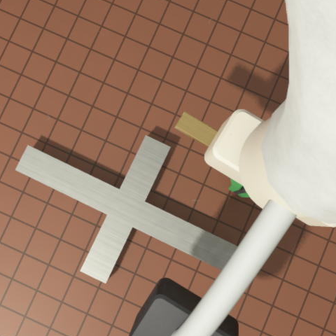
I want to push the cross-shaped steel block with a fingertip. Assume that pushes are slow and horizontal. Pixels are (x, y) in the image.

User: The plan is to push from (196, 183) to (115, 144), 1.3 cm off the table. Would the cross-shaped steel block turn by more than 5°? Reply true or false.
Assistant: true
